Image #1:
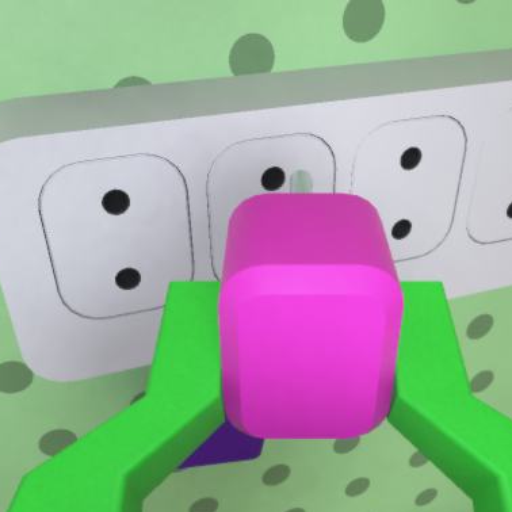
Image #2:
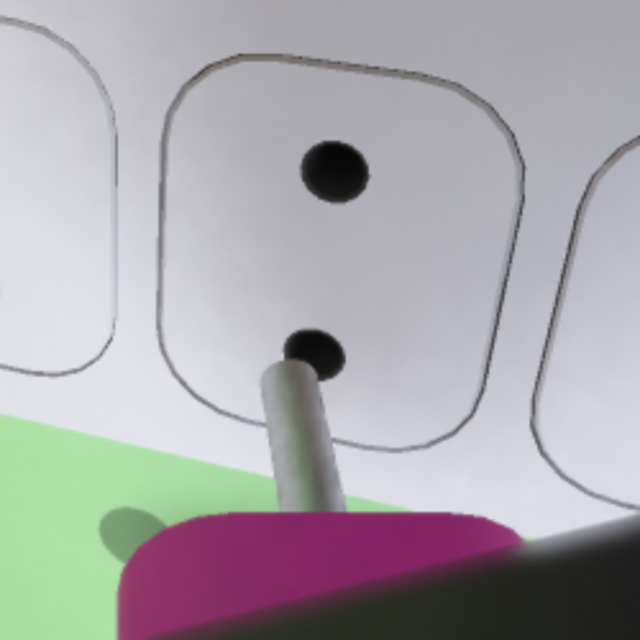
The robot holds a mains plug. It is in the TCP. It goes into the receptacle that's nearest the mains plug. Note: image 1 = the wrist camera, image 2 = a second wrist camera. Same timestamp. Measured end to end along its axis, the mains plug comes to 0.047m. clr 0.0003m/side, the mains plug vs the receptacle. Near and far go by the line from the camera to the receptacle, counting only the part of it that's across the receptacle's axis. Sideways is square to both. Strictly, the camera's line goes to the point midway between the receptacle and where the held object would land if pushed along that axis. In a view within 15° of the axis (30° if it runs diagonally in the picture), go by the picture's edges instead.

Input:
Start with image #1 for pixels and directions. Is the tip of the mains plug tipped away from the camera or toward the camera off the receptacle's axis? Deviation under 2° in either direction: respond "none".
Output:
away

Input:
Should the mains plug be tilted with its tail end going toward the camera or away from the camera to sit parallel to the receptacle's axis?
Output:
away

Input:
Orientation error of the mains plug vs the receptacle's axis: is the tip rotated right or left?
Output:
right

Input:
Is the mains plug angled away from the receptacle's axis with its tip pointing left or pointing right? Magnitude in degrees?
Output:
right, 16°

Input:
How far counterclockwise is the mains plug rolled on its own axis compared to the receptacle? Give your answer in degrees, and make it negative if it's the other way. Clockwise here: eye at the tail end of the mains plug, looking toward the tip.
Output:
0

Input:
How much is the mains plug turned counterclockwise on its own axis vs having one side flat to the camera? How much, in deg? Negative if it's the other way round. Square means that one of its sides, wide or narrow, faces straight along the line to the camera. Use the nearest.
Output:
-5

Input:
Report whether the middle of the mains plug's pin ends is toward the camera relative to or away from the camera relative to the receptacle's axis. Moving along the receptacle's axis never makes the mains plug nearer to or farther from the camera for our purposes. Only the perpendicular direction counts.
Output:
toward

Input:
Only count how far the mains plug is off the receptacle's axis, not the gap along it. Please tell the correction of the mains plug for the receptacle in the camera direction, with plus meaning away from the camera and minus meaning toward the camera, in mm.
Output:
+7.2 mm

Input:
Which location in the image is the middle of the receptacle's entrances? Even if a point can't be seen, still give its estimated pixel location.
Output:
(273, 217)

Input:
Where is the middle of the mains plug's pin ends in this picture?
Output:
(299, 223)

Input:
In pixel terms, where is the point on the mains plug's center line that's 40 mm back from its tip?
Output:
(307, 343)

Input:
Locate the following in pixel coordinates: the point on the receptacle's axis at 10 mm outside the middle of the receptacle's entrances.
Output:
(288, 236)

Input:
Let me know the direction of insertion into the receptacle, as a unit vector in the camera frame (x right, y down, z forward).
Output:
[-0.34, -0.56, 0.76]

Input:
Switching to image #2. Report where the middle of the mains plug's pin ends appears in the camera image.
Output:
(278, 473)

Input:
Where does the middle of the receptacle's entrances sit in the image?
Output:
(323, 268)

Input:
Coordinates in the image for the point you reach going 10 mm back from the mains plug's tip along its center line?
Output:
(293, 565)

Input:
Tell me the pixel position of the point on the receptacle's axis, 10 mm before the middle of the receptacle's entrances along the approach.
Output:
(298, 327)

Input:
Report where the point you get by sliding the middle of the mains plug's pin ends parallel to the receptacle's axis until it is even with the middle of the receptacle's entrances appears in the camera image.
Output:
(327, 344)

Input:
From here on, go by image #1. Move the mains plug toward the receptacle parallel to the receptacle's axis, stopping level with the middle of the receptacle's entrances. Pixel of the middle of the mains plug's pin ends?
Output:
(268, 186)

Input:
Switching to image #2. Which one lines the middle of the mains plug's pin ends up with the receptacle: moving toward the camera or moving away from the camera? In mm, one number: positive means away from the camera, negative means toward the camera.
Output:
-7.5

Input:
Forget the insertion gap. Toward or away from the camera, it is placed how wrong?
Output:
Too far away from the camera
